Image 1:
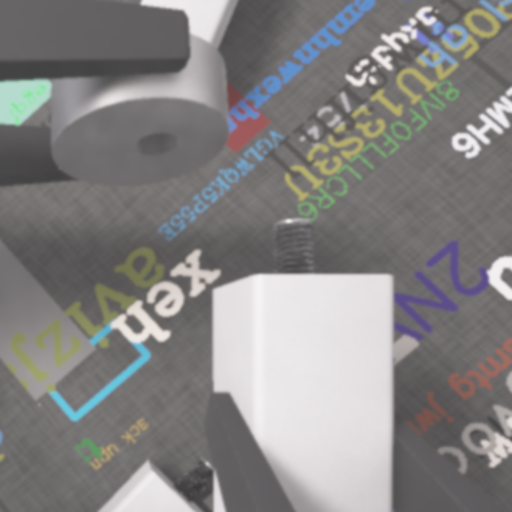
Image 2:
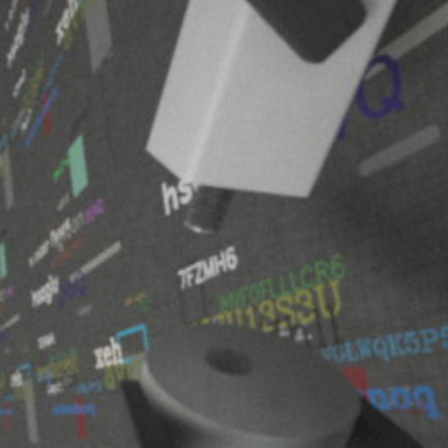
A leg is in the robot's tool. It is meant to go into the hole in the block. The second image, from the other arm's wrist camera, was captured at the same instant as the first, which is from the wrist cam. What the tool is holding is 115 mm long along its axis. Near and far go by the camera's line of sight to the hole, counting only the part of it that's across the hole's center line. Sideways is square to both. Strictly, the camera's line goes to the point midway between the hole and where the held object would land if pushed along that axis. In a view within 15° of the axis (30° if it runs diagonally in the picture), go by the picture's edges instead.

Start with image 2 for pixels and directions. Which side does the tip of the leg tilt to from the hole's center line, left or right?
Left

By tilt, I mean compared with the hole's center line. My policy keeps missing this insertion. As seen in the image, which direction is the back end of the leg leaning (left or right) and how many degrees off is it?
Right, 7 degrees

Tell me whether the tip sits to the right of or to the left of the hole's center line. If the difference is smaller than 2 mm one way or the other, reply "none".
Left

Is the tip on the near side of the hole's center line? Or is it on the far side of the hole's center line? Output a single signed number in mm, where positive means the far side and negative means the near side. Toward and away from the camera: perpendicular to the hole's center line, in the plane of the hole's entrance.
32.0

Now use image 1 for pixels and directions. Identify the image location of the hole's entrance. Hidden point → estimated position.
(156, 144)

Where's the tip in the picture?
(293, 223)

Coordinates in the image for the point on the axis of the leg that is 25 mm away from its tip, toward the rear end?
(293, 319)

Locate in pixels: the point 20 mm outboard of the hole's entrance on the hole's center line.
(159, 217)

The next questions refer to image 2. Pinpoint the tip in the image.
(201, 226)

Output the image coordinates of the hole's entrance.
(229, 361)

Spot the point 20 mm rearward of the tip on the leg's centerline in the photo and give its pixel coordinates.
(227, 154)

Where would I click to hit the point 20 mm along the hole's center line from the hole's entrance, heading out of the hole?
(249, 287)

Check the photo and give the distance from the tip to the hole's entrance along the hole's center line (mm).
21.3 mm

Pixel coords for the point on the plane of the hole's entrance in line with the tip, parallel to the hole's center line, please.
(186, 294)

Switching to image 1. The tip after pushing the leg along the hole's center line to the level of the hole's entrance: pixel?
(286, 146)
